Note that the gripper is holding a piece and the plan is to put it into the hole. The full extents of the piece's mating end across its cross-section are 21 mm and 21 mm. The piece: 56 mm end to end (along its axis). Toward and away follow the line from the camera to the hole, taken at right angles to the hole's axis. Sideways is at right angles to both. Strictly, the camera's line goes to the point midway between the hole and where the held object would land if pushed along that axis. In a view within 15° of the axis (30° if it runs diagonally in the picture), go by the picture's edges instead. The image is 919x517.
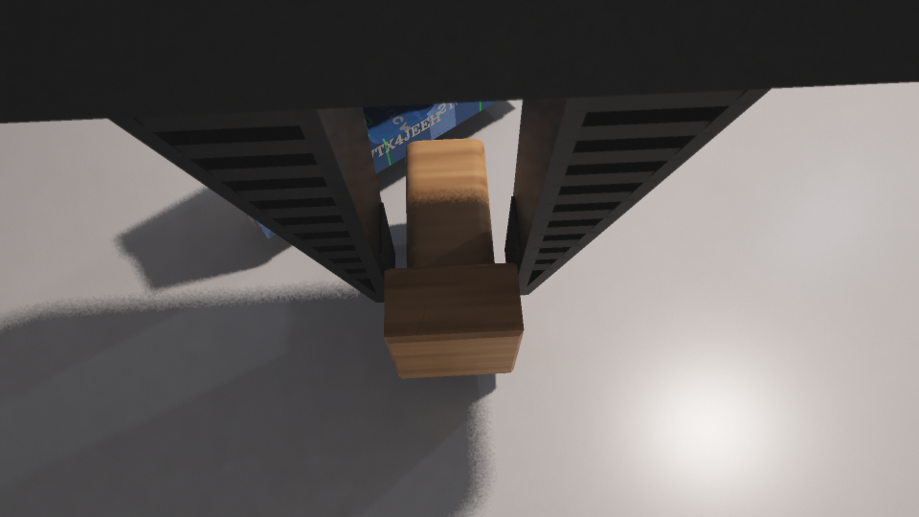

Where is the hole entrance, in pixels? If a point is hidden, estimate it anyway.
(402, 97)
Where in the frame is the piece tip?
(445, 163)
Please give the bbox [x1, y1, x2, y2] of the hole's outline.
[357, 42, 440, 147]
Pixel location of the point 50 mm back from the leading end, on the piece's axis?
(454, 335)
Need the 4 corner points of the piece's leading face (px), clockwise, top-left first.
(404, 141), (484, 137), (482, 183), (410, 187)
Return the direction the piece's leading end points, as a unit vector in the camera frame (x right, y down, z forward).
[-0.05, -0.89, 0.46]
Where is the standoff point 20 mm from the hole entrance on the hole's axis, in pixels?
(445, 140)
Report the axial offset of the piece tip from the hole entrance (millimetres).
19.6 mm
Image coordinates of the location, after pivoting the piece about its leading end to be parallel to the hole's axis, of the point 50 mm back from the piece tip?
(569, 291)
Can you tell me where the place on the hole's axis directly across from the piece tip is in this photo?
(444, 139)
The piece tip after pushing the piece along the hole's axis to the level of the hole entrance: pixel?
(405, 122)
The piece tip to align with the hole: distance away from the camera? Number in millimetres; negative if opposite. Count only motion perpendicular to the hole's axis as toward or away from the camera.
-8.6
